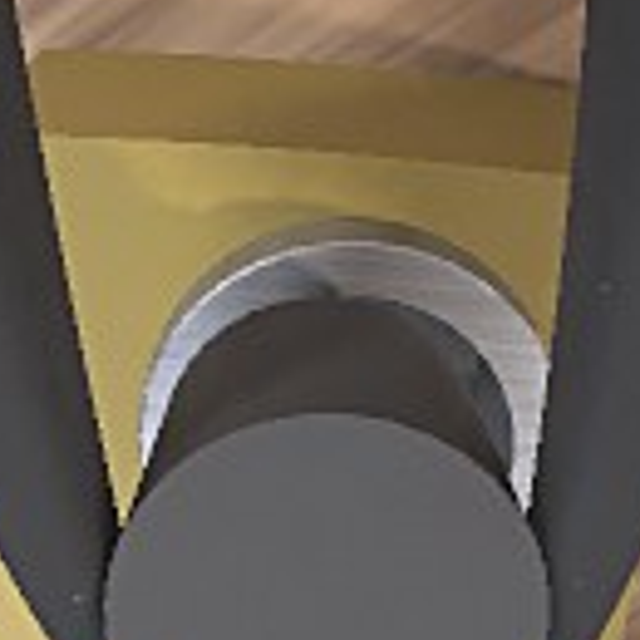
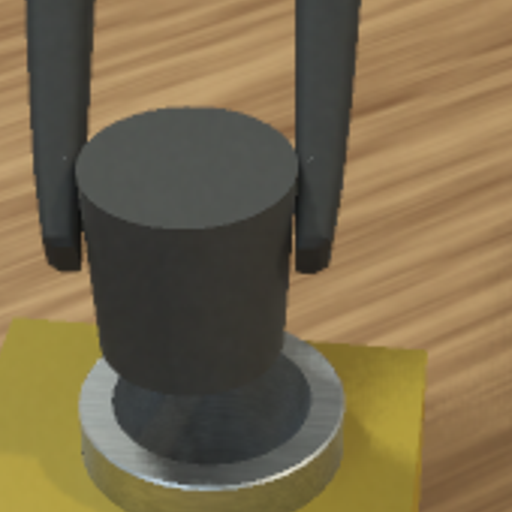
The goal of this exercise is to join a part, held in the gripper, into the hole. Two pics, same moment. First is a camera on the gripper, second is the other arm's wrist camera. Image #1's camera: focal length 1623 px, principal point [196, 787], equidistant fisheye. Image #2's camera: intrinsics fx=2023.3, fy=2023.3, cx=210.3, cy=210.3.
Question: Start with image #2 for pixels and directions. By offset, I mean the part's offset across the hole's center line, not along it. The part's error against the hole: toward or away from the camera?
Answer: Away
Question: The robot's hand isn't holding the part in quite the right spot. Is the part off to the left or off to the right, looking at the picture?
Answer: It's off to the left.
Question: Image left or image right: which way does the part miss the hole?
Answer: Image left
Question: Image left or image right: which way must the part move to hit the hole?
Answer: Image right
